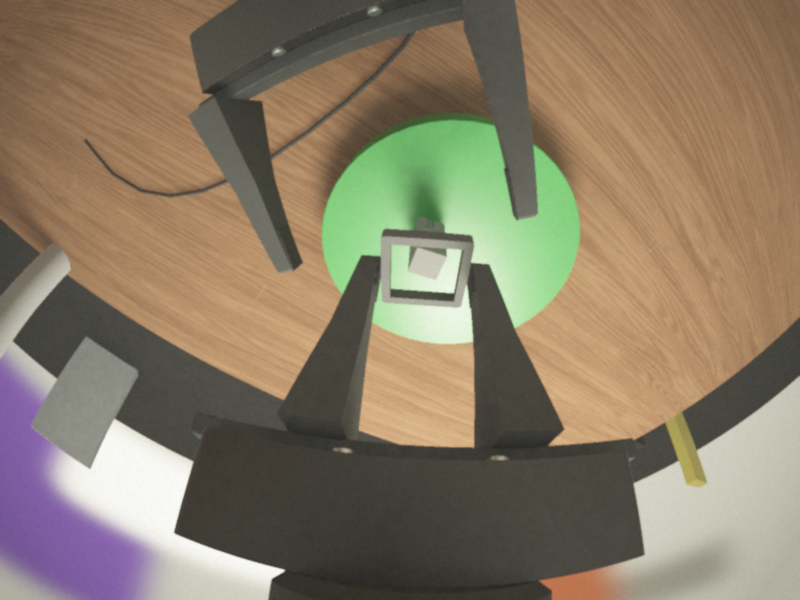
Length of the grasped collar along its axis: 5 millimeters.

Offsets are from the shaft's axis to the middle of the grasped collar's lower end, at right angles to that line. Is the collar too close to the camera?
Yes.
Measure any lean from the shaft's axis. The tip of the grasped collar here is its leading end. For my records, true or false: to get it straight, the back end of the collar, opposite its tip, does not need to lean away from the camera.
True
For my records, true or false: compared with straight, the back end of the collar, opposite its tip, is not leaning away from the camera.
False
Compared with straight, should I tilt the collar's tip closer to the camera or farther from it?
Farther from the camera.
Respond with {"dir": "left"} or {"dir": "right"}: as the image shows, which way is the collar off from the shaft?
{"dir": "left"}
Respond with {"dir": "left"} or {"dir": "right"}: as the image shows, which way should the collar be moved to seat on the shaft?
{"dir": "right"}
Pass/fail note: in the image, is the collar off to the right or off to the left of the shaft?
Off to the left
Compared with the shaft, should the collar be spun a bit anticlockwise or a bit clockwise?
clockwise
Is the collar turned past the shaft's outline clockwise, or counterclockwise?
counterclockwise
